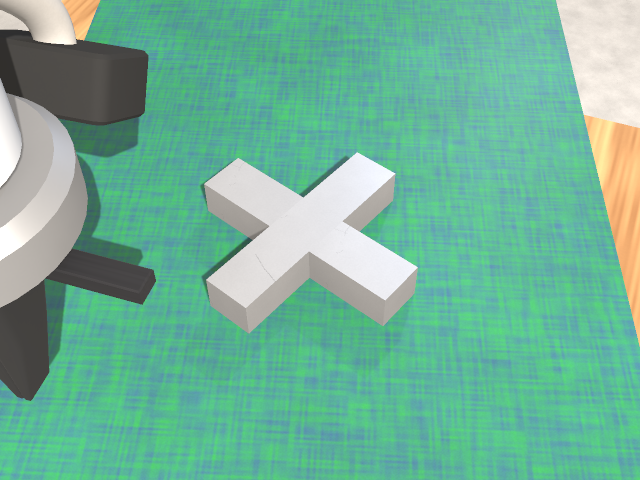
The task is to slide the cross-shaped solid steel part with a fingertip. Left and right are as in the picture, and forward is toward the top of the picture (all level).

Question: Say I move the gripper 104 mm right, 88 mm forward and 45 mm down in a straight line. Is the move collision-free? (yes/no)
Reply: no
